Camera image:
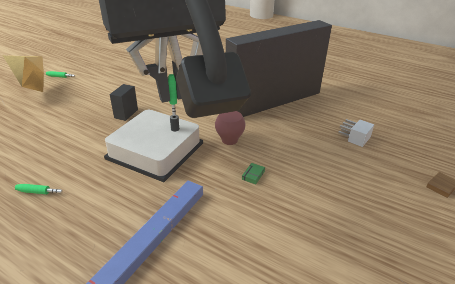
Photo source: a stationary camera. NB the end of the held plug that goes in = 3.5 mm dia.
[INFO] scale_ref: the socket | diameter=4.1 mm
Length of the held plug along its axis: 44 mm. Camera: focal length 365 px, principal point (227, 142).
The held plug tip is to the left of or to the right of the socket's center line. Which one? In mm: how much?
right, 0.3 mm

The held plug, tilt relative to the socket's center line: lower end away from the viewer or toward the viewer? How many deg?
0.0°
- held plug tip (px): (174, 114)
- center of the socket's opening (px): (174, 116)
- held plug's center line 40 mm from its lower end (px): (171, 78)
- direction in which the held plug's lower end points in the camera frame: [-0.02, 0.81, 0.58]
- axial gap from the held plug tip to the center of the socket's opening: 2.5 mm
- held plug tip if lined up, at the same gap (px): (174, 114)
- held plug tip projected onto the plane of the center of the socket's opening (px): (174, 116)
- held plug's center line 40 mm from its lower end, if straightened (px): (171, 78)
